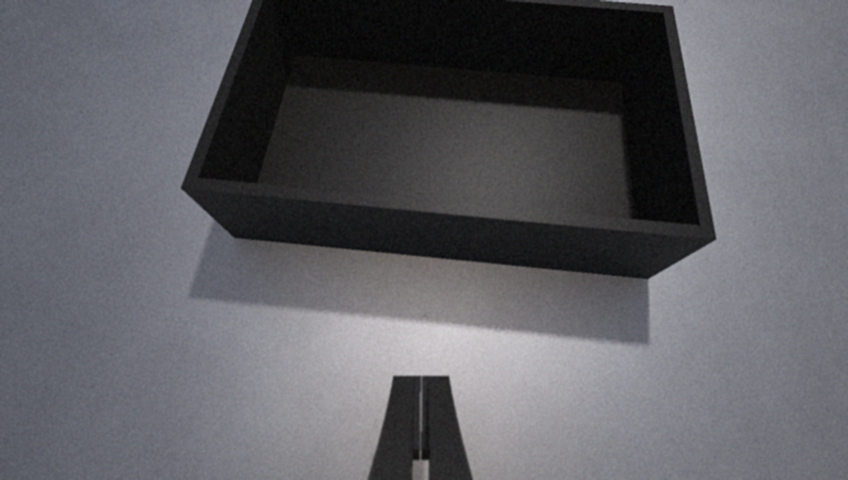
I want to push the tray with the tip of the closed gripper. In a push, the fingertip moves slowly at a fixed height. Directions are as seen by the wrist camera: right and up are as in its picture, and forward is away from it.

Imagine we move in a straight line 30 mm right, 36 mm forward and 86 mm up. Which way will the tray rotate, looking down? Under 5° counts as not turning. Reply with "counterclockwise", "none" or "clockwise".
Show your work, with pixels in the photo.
The push goes from (421, 380) to (505, 106).
In the photo, it goes mostly up.
The center of mass is at (449, 133). Projected to the push's height, it's at (452, 105).
The push's line passes right of the center of mass.
Pushing up, right of the center of mass, turns it counterclockwise.
Answer: counterclockwise

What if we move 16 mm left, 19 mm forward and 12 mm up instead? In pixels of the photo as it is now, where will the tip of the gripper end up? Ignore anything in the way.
(372, 323)

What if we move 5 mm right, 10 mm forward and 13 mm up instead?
(438, 323)

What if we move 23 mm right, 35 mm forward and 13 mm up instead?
(485, 310)

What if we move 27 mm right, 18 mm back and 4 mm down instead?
(538, 426)
